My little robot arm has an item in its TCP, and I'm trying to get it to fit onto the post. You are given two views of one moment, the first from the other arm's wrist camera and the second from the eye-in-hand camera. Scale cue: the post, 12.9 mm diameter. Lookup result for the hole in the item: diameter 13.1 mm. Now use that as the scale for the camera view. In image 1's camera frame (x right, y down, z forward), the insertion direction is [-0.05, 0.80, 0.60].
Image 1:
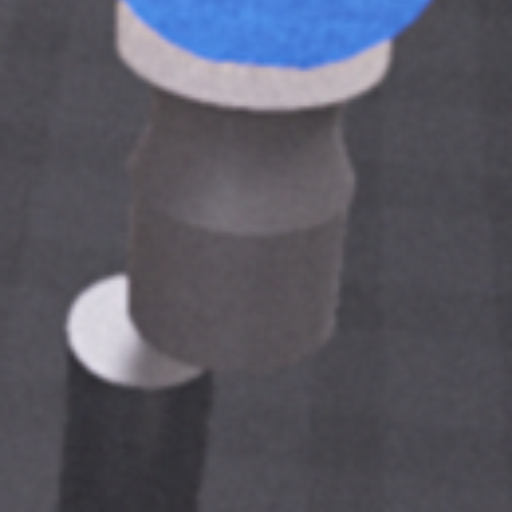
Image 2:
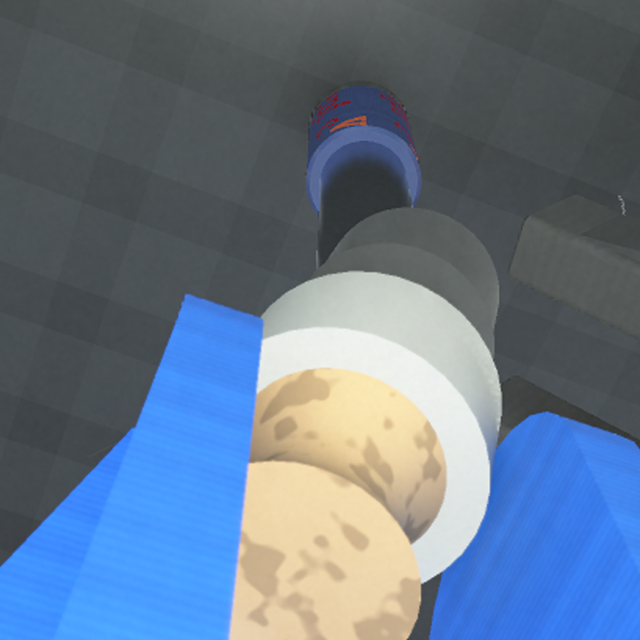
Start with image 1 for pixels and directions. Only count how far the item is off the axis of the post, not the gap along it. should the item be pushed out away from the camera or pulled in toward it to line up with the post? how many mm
pushed out away from the camera, 0.8 mm
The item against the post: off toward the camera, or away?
toward the camera
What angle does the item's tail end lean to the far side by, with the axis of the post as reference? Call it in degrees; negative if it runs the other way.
12
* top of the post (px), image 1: x=145, y=329
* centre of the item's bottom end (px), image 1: x=229, y=313
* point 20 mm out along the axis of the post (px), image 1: x=162, y=152
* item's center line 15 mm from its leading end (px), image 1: x=242, y=156
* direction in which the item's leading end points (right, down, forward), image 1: [-0.04, 0.91, 0.42]
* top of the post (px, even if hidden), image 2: x=375, y=328
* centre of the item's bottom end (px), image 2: x=411, y=291
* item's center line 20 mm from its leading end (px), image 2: x=377, y=372
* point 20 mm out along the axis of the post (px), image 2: x=383, y=424
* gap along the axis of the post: 4.0 mm
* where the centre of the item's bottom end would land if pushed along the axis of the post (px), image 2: x=409, y=275
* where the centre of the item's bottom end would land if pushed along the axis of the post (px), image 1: x=224, y=347
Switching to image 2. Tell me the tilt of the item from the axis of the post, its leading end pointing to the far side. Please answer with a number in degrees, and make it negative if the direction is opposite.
4
